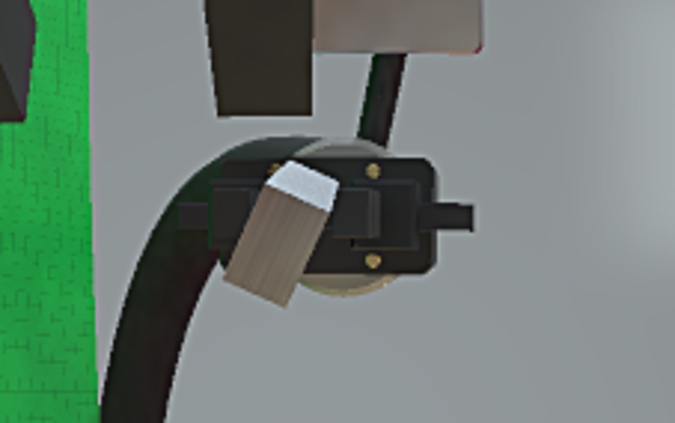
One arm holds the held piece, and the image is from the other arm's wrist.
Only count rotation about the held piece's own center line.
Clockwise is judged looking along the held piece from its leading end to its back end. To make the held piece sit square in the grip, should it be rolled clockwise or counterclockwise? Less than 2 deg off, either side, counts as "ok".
Counterclockwise
